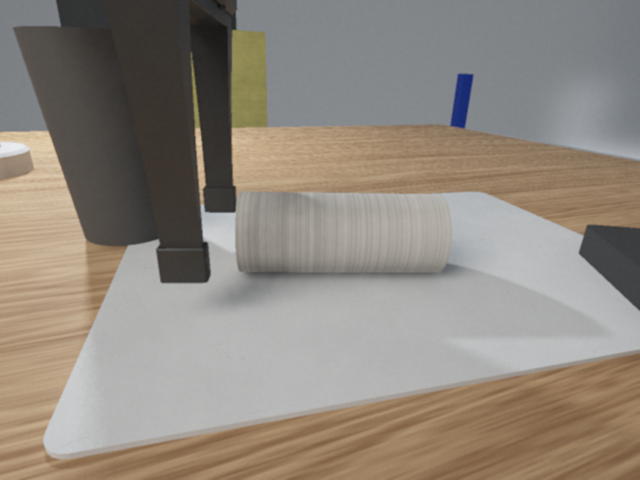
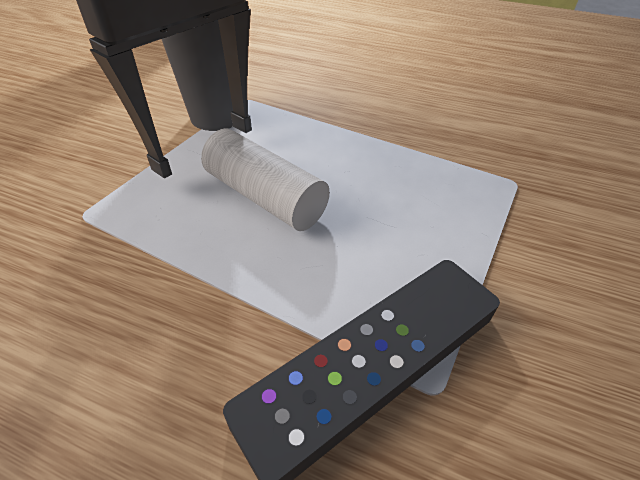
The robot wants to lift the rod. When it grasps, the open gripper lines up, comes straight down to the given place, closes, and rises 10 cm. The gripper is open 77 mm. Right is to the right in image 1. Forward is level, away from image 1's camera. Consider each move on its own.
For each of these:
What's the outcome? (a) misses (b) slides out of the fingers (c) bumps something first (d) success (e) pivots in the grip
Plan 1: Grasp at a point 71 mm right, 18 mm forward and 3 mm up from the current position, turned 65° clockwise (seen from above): c
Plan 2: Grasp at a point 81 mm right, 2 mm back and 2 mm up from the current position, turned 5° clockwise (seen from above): d
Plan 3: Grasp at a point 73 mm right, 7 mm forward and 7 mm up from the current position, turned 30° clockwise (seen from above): b
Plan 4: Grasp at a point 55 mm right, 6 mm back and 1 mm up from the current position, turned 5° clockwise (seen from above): d
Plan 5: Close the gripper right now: a
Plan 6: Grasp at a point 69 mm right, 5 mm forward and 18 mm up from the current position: b
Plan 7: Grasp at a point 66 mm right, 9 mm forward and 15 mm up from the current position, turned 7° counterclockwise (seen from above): b
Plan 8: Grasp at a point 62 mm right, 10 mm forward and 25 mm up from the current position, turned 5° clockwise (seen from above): a
